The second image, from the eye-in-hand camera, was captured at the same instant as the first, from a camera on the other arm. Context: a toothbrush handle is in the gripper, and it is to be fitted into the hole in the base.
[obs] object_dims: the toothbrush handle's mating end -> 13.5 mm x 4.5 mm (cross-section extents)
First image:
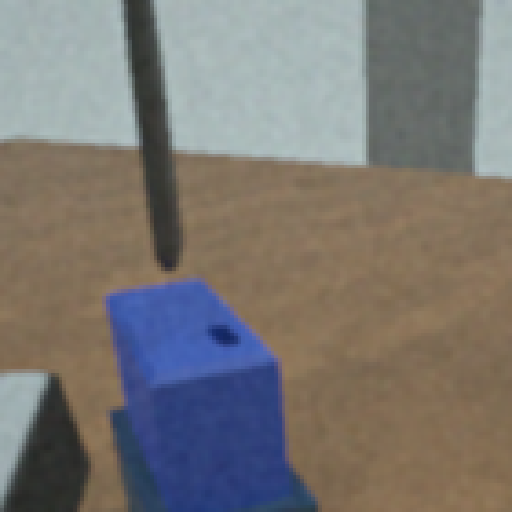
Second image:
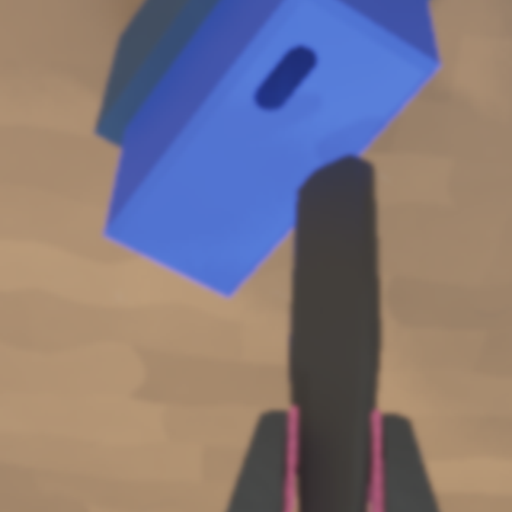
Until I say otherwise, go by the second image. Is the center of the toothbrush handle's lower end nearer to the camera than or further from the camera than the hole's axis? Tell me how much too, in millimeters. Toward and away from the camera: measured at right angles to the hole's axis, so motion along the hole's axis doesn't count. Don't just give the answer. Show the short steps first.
The second image: leading end at [335, 167], hole at [285, 78]
The first image: leading end at [171, 267], hole at [223, 335]
Let g be the gap along the axis, d the offset away from the second image's camera, and s the offset to the right in the second image
s ≈ 8.0 mm
In the second image it looks 13.7 mm out along the axis: 0.54 g + 0.84 d - 0.03 s = 13.7
In the first image it looks 15.5 mm out along the axis: 0.94 g + 0.23 d - 0.26 s = 15.5
Solving: g = 17.4 mm, d = 5.4 mm
So: 5.4 mm further
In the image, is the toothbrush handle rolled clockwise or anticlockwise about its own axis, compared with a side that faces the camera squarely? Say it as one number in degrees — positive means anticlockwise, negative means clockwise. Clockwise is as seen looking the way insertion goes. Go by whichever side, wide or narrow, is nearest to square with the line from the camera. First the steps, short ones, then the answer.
Across its leading end, its midline runs from [313, 177] to [357, 157]
Square to the camera, that would run from [309, 167] to [360, 167]
So it's rolled about 29° anticlockwise
So: 29
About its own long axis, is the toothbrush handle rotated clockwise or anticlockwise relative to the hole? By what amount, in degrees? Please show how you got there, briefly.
Across its leading end, its midline runs from [313, 177] to [357, 157]
Matched to the hole, that would run from [320, 183] to [350, 150]
So it's rolled about 25° clockwise
So: 25° clockwise
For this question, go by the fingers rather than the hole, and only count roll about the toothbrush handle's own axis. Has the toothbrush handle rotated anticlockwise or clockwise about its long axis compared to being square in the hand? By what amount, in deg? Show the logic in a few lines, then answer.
Across its leading end, its midline runs from [313, 177] to [357, 157]
Square in the fingers, that would run from [309, 166] to [360, 168]
So it's rolled about 32° anticlockwise
So: 32° anticlockwise
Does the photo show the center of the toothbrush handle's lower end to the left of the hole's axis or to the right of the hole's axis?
Right
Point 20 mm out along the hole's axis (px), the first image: [213, 248]
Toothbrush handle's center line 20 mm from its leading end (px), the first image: [159, 169]
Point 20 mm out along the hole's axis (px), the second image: [283, 149]
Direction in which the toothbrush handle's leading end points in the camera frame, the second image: [0.03, -0.64, 0.77]
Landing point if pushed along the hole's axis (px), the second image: [332, 105]
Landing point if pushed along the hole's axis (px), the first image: [182, 343]
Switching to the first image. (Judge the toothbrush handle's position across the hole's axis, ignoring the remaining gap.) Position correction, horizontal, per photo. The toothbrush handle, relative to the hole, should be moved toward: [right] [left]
Right
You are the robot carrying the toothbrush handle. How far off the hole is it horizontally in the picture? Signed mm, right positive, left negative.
-9.4 mm
